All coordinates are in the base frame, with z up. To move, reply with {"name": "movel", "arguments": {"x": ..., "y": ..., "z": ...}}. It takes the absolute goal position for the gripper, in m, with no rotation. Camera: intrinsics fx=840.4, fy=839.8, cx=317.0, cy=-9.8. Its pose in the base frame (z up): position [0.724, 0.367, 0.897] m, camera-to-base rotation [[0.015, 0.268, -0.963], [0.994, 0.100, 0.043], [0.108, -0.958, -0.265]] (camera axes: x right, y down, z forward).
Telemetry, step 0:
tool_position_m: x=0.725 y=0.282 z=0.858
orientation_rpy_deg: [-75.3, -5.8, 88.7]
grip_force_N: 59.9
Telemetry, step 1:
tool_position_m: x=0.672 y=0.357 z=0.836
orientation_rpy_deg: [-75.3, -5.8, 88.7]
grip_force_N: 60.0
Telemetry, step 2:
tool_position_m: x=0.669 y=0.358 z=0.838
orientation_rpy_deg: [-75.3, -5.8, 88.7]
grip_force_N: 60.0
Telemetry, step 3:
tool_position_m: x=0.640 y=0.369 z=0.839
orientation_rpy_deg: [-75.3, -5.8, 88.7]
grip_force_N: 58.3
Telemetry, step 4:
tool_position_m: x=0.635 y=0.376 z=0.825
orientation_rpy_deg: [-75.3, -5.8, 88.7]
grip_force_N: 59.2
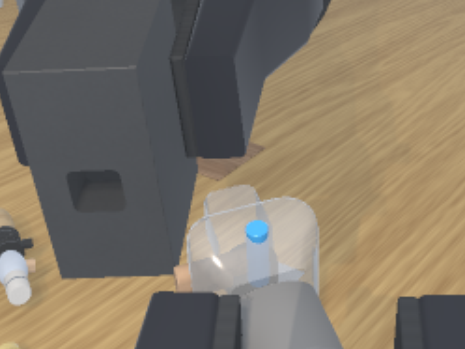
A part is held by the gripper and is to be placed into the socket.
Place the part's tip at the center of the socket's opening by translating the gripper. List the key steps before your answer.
Now at x=0.635 y=0.376 z=0.825
Move by x=-0.002 y=-0.020 z=-0.001
x: 0.635 - 0.002 = 0.633
y: 0.376 - 0.020 = 0.356
z: 0.825 - 0.001 = 0.824
Answer: {"name": "movel", "arguments": {"x": 0.633, "y": 0.356, "z": 0.824}}
